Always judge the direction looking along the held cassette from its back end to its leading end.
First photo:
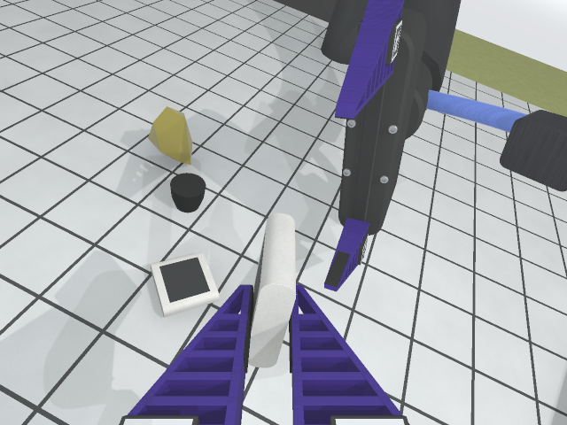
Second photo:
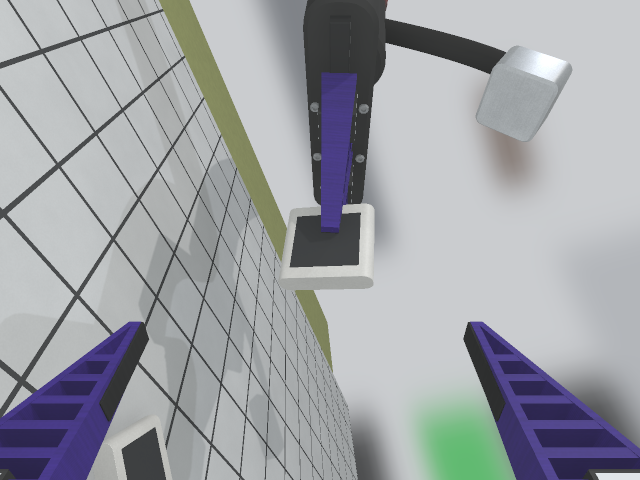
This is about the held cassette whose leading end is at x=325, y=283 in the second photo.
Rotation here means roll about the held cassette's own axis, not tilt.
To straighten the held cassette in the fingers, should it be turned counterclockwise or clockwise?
counterclockwise
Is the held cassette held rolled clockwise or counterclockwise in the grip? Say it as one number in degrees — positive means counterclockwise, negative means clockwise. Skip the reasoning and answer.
-11
